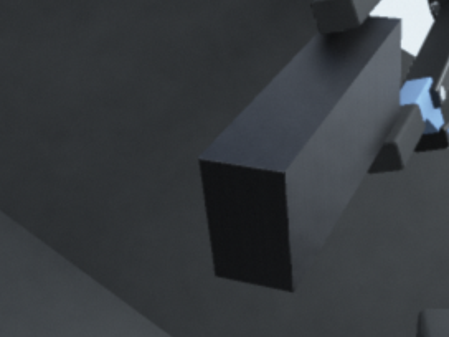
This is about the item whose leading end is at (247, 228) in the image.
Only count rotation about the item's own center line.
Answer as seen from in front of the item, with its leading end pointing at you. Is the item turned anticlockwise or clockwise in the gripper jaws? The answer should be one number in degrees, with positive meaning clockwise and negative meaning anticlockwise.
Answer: 17.3
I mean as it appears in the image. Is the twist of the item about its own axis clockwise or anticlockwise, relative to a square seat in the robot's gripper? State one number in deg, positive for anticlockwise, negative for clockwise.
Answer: -17.3
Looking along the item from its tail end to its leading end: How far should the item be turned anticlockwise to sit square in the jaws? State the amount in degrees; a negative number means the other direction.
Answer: -17.3
